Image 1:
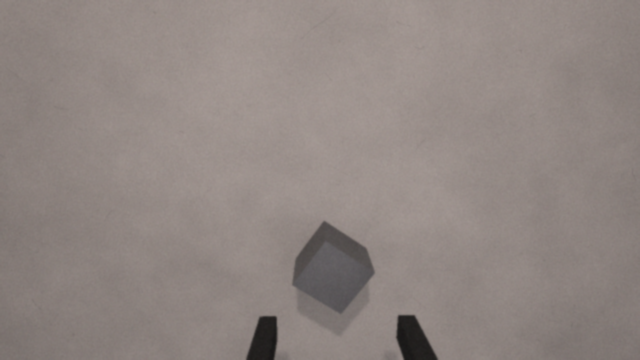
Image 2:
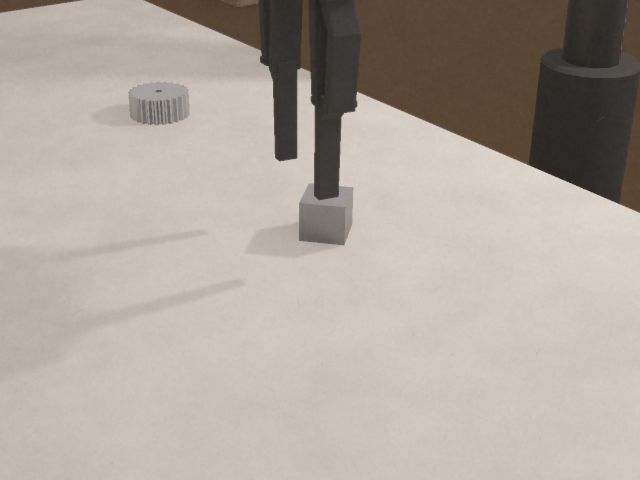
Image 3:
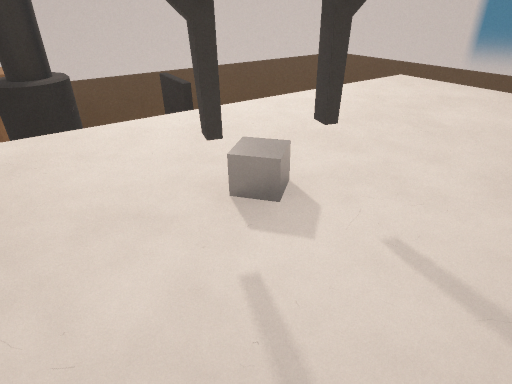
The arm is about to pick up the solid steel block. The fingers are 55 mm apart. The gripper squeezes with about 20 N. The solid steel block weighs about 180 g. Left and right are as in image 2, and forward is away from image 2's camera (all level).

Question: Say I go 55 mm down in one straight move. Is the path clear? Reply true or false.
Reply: false
